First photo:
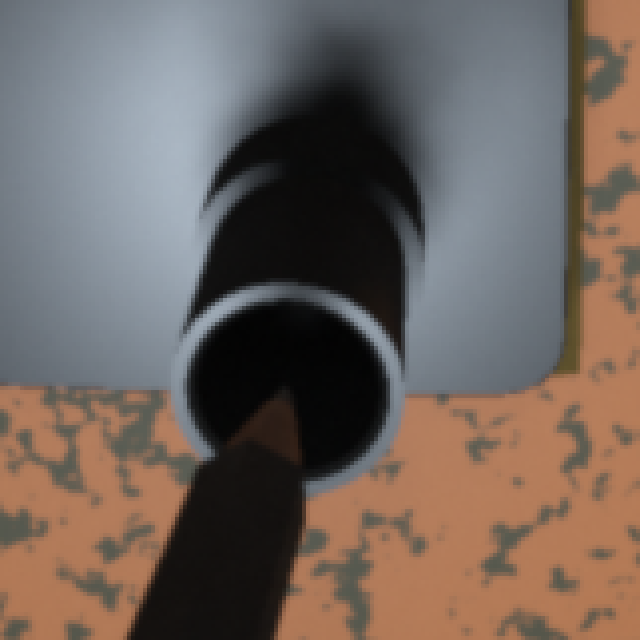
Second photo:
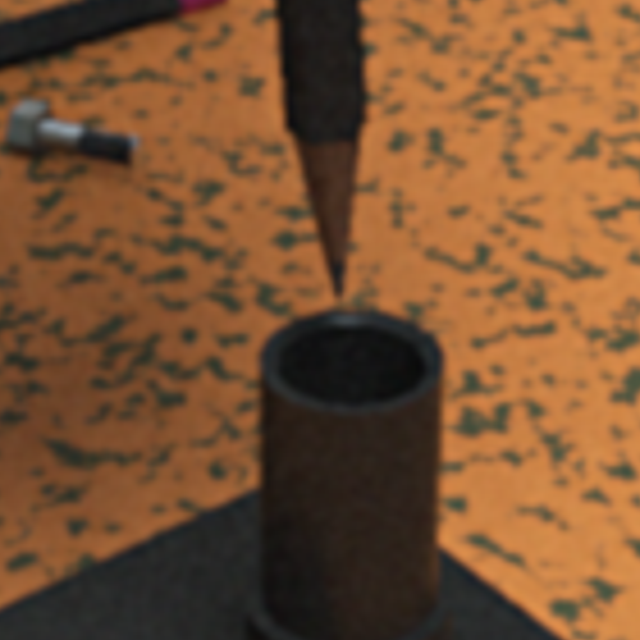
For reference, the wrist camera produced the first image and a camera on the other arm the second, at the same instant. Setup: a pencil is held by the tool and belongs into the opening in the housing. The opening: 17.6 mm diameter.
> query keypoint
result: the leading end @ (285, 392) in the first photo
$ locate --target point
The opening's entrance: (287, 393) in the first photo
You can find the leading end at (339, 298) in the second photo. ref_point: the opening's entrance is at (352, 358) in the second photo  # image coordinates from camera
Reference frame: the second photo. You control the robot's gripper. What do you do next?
Swing the pencil's rear end 4.0° right, pivoting on its leading end. Then push it straight in.
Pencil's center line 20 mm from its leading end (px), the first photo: (257, 477)
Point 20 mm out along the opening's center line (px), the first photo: (273, 484)
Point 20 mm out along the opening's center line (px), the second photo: (354, 213)
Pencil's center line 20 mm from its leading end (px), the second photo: (328, 150)
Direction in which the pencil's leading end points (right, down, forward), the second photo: [0.04, 0.88, 0.48]
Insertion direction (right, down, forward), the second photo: [-0.03, 0.88, 0.48]
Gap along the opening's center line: 0.69 cm
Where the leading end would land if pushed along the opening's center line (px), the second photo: (338, 346)
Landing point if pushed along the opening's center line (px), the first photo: (290, 363)
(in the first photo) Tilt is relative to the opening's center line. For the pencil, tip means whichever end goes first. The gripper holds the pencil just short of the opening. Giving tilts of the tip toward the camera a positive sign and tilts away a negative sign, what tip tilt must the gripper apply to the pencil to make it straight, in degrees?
+2.0°
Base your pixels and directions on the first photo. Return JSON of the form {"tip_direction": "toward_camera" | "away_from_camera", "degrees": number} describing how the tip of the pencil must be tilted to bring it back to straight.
{"tip_direction": "toward_camera", "degrees": 2.0}
